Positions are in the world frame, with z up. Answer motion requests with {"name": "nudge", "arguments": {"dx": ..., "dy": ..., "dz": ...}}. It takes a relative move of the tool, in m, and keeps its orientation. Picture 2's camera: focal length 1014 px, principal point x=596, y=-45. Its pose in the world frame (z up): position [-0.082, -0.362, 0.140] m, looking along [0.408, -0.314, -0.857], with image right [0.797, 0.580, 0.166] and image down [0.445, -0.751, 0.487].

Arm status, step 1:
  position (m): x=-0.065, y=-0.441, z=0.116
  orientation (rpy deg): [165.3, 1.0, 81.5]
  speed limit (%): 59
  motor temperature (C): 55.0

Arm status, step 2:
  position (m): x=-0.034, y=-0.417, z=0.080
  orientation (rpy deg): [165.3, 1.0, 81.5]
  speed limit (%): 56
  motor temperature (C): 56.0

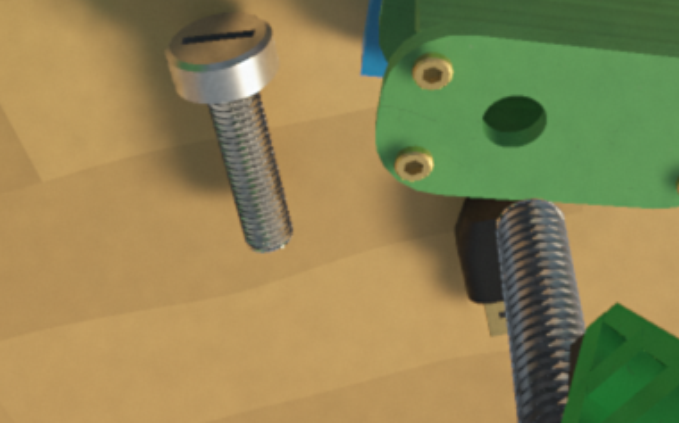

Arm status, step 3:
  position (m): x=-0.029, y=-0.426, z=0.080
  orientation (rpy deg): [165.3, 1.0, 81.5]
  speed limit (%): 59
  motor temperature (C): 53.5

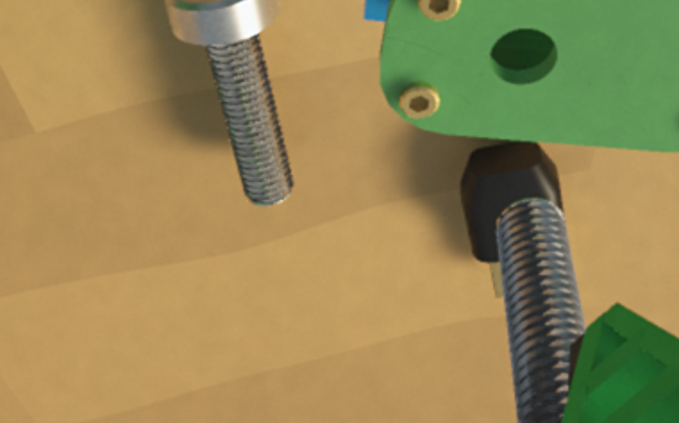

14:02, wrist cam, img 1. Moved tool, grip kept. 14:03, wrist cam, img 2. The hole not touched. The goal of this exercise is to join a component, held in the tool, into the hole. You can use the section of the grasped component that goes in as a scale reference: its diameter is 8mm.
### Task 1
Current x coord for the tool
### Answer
-0.029
